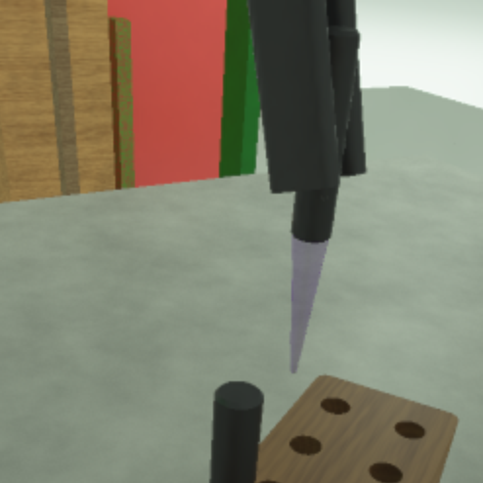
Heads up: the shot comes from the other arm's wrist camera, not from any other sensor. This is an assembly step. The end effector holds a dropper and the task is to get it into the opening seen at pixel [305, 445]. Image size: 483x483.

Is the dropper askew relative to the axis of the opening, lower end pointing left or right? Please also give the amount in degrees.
0 degrees
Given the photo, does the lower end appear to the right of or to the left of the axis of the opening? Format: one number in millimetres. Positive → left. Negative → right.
7.4
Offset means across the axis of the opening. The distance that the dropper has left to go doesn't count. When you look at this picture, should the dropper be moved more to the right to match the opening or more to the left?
right
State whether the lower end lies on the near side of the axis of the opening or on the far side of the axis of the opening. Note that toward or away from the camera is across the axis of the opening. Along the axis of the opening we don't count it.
Far side
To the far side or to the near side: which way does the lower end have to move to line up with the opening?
Near side
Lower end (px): [293, 371]
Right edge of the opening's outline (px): [322, 447]
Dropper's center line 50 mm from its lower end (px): [313, 217]
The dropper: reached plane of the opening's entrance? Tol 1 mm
No
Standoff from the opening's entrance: 22.6 mm
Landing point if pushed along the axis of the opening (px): [285, 428]
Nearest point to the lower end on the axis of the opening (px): [314, 387]
